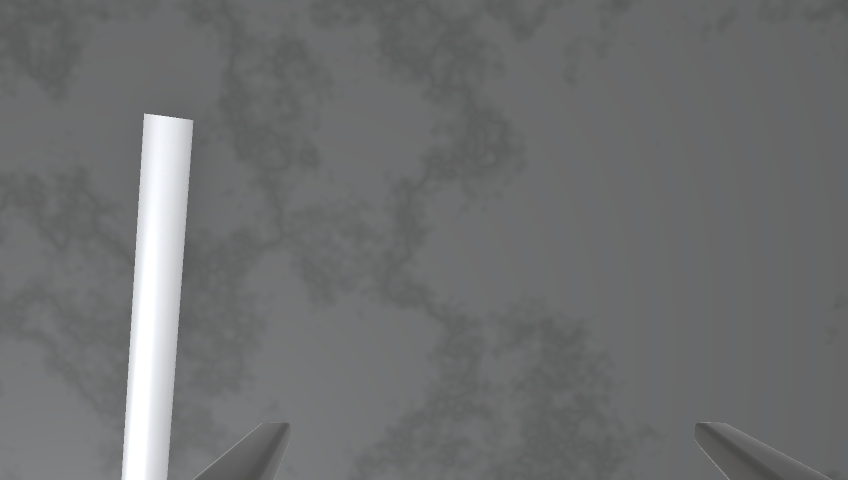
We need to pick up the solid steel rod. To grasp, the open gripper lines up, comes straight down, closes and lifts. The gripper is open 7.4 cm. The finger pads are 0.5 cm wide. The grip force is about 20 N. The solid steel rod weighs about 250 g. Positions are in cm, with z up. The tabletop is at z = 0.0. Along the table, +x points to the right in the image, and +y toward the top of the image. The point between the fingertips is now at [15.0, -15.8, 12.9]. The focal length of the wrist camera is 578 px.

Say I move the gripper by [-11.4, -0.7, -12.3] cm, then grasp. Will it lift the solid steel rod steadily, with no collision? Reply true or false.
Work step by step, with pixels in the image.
Open fingertips: [69, 303] and [258, 304]
Their height above the table: 0.6 cm
Way in: clear.
The fingers overlap it by 1.1 cm from their tips.
Width at the pads: 1.6 cm
Once gripped, the pads press on it about 5° from head-on.
Weight: about 250 g
Center of mass: [156, 306], 0.0 cm horizontally from the middle of where it's gripped
The pads can hold that.
Answer: true

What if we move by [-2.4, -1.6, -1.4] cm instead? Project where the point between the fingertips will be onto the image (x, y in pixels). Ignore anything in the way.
[369, 472]
